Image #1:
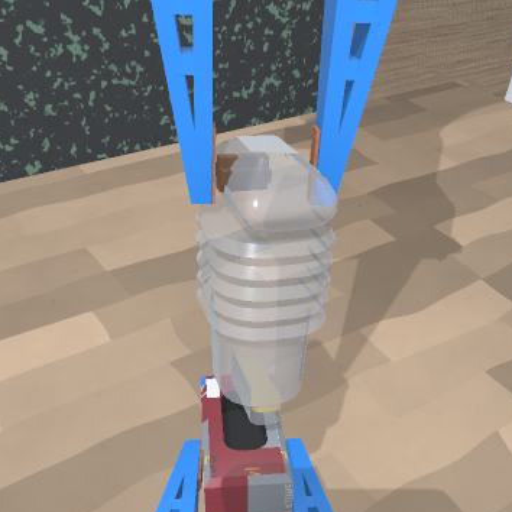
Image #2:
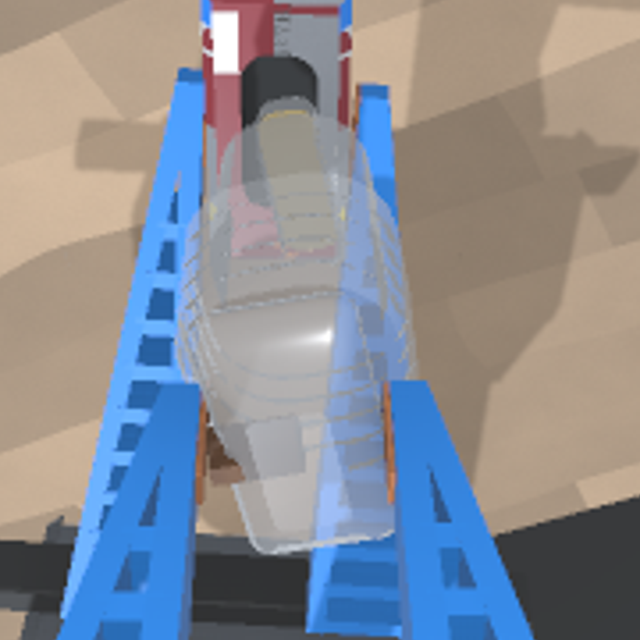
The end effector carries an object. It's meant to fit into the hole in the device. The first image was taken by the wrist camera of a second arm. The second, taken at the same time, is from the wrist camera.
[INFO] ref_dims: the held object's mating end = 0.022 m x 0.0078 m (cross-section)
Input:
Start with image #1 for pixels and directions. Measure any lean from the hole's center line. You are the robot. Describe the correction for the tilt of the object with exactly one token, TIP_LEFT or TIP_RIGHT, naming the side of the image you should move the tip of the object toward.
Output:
TIP_RIGHT

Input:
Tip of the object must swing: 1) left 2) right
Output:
2

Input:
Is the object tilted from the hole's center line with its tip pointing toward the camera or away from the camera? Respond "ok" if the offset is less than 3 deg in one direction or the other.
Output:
ok

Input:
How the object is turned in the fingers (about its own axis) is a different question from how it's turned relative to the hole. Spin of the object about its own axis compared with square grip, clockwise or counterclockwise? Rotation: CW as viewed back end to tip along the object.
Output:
Counterclockwise

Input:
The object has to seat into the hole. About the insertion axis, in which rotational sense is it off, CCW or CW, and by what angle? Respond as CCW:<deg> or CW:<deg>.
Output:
CCW:12

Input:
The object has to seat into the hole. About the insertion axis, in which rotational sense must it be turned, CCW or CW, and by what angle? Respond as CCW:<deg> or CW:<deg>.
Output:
CW:12

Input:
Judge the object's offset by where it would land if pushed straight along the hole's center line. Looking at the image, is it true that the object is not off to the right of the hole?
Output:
No

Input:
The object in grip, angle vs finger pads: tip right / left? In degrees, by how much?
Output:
0 deg
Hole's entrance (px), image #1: (243, 418)
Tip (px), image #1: (255, 398)
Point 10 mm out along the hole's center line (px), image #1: (242, 386)
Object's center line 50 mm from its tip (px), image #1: (265, 202)
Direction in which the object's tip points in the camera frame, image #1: [-0.05, 0.81, 0.58]
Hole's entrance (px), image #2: (279, 134)
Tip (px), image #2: (299, 162)
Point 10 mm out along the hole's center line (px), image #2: (276, 171)
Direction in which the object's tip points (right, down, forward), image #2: [-0.05, -0.59, 0.81]
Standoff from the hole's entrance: 6.5 mm
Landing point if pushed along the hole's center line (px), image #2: (301, 139)
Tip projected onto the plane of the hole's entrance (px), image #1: (255, 419)
